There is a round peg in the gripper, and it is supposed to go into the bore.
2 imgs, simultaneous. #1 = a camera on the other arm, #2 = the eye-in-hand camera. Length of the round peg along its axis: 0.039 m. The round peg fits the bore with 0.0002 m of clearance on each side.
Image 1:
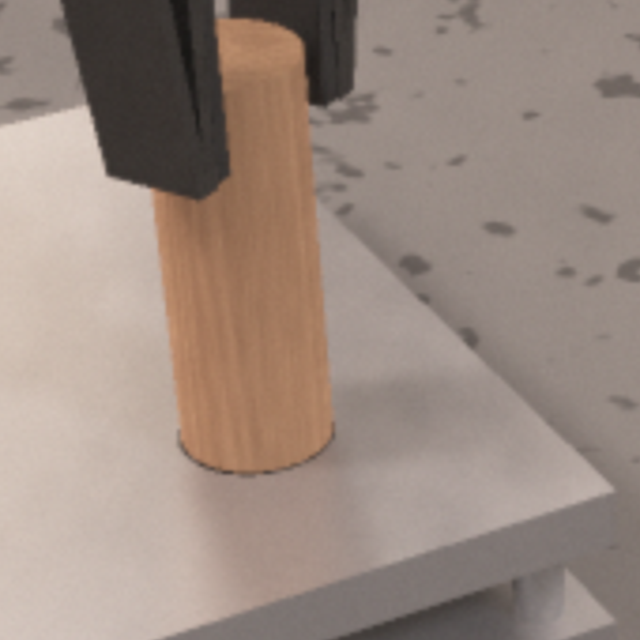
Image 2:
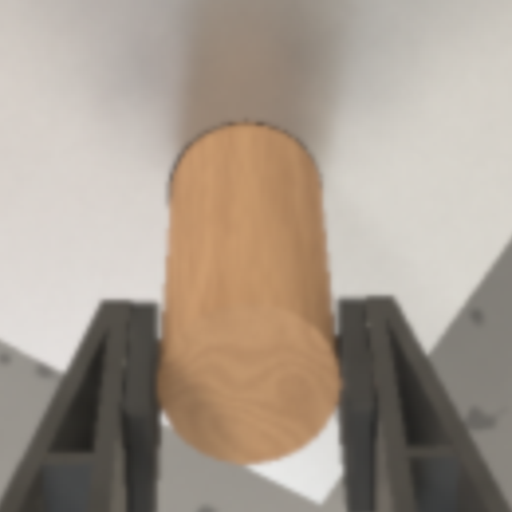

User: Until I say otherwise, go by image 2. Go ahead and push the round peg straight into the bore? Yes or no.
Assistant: Yes. It's lined up and straight, so guide it straight in.
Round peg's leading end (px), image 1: (257, 429)
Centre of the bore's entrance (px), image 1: (256, 431)
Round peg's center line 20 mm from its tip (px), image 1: (239, 247)
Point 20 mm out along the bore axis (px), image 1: (238, 249)
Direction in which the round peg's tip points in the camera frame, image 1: [0.03, 0.80, 0.60]
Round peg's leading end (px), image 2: (246, 195)
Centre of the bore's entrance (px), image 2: (245, 194)
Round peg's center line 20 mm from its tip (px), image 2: (247, 283)
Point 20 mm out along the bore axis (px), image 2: (246, 281)
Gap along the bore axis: 0 mm
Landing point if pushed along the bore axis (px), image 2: (246, 194)
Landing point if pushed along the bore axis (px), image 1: (257, 431)
